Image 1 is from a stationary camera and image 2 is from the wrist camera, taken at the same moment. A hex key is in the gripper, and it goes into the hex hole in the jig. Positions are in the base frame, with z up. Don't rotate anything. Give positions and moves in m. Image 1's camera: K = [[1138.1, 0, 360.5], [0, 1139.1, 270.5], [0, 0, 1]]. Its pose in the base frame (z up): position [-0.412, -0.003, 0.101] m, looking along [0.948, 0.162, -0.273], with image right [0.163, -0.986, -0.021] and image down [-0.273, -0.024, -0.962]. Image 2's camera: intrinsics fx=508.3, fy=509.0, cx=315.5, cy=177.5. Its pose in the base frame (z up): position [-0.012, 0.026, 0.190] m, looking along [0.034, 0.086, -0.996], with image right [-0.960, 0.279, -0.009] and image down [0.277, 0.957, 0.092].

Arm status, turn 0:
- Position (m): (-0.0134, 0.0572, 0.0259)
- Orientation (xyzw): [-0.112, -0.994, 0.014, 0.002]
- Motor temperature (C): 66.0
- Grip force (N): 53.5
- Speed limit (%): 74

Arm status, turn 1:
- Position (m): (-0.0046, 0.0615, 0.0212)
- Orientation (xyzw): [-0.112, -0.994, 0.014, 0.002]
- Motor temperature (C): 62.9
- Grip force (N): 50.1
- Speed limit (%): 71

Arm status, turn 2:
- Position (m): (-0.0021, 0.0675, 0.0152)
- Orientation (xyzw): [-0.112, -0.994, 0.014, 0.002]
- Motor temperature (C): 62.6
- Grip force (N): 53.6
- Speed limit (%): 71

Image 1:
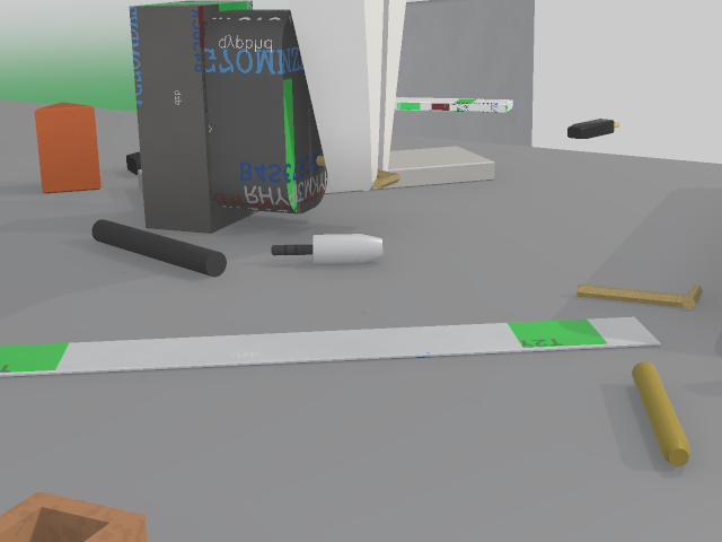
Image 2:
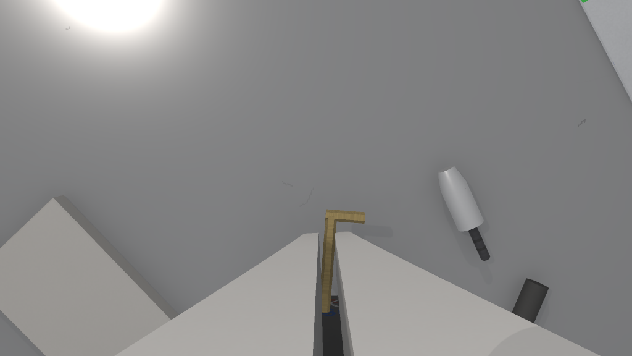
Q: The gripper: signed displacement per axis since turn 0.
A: (0.0113, 0.0103, -0.0107)
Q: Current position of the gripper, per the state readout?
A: (-0.0021, 0.0675, 0.0152)
